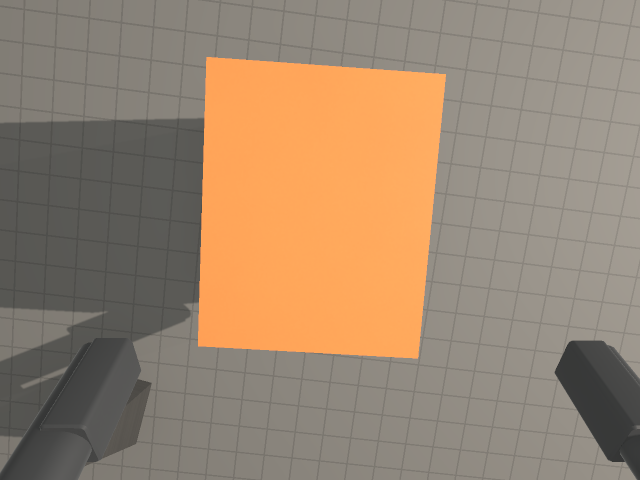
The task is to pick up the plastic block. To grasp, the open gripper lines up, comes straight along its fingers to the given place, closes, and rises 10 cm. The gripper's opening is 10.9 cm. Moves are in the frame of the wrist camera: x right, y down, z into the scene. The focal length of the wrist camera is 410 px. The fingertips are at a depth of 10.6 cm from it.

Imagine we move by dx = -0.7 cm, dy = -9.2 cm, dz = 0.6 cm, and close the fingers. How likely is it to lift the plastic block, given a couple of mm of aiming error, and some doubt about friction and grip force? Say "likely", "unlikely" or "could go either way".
unlikely

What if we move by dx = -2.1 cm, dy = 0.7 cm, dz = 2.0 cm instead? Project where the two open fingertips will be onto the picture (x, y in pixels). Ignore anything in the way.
[99, 358] and [455, 360]

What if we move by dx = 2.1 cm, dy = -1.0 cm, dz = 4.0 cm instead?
[248, 295] and [554, 297]

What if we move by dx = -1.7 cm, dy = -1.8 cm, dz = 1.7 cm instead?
[106, 277] and [469, 279]
